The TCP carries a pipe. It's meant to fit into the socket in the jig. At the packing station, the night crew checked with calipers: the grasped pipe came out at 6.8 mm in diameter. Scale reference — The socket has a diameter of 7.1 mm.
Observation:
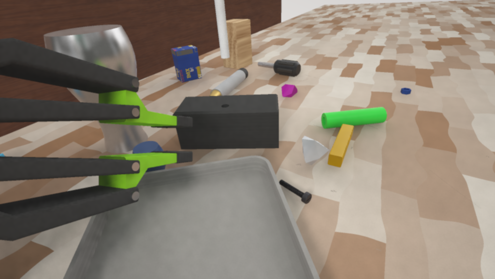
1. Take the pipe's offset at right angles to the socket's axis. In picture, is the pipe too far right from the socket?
Yes
